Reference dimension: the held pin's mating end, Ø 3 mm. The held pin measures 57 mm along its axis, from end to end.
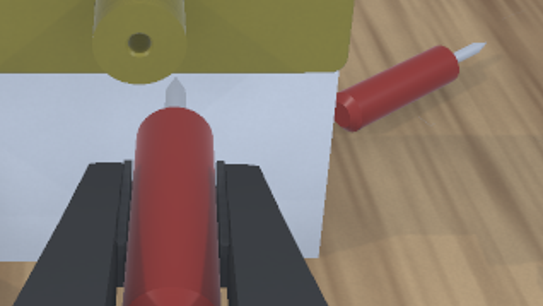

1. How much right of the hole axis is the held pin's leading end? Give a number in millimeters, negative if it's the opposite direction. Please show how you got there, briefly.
Leading end at (175, 78), hole at (139, 45)
Gap along the axis ≈ 1.1 mm
Pushed straight in, it lands at (175, 74)
Its miss has a component of 35.5 px right
Scale that way ≈ 6.59 px/mm
Offset = 35.5 / 6.59 = 5.4 mm
Final answer: +5.4
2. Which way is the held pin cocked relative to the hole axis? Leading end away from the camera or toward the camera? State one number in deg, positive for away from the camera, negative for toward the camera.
+6
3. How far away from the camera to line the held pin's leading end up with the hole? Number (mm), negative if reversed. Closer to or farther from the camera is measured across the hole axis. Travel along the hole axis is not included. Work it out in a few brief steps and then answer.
Leading end at (175, 78), hole at (139, 45)
Gap along the axis ≈ 1.1 mm
Pushed straight in, it lands at (175, 74)
Its miss has a component of 30.4 px away from the camera
Scale that way ≈ 5.59 px/mm
Offset = 30.4 / 5.59 = 5.4 mm
Final answer: -5.4
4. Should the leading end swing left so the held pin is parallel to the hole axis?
yes
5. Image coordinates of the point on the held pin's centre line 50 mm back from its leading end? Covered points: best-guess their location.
(172, 293)
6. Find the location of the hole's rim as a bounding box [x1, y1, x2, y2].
[128, 35, 151, 54]
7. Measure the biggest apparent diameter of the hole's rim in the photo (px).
23 px
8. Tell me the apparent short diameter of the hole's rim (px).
20 px
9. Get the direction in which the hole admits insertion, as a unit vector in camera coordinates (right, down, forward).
[-0.05, -0.49, 0.87]
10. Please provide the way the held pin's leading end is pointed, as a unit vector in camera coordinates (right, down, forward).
[-0.02, -0.40, 0.92]
